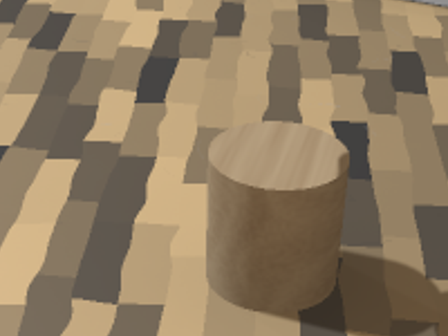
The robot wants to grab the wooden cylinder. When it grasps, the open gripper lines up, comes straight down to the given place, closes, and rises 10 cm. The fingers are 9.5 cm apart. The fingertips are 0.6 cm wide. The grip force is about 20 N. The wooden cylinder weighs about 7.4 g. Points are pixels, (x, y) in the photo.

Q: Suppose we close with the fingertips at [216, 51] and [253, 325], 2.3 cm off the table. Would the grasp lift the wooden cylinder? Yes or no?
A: No
